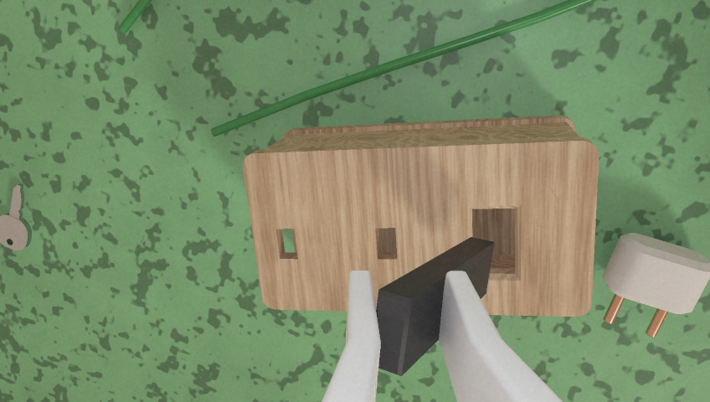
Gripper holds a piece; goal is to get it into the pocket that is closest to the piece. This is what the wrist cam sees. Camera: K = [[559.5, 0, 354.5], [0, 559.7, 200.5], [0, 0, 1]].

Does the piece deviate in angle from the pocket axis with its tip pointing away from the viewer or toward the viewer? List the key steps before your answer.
Tip at (479, 264)
50 mm back along its center line: (431, 301)
If it were straight, that would be at (481, 340)
The difference has a component of 34.3 px toward the viewer
At about 3.24 px/mm, that's 34.3 / 3.24 = 10.6 mm
Its rear end leans asin(10.6 / 50) = 12° that way, so its tip points away from the viewer
Answer: Away

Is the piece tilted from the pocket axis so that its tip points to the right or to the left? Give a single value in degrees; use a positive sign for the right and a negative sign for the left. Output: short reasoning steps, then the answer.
Tip at (479, 264)
50 mm back along its center line: (431, 301)
If it were straight, that would be at (481, 340)
The difference has a component of 47.3 px to the left
At about 3.68 px/mm, that's 47.3 / 3.68 = 12.9 mm
Its rear end leans asin(12.9 / 50) = 15° that way, so its tip points to the right
Answer: 15

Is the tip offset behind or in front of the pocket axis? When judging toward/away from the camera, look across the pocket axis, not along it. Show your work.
Tip at (479, 264), pocket at (493, 243)
Gap along the axis ≈ 9.9 mm
Pushed straight in, it lands at (478, 253)
Its miss has a component of 9.6 px away from the viewer
Scale that way ≈ 2.5 px/mm
Offset = 9.6 / 2.5 = 3.8 mm
Answer: Behind

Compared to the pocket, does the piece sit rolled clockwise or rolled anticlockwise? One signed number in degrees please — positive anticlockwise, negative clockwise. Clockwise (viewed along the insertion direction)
-8
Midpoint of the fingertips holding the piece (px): (404, 305)
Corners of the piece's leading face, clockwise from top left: (473, 239), (492, 243), (484, 290), (466, 285)
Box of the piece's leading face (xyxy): [466, 239, 492, 290]
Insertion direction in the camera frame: [0.20, -0.31, 0.93]
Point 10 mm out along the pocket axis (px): (494, 254)
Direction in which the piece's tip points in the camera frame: [0.46, -0.10, 0.88]
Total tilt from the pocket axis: 19°
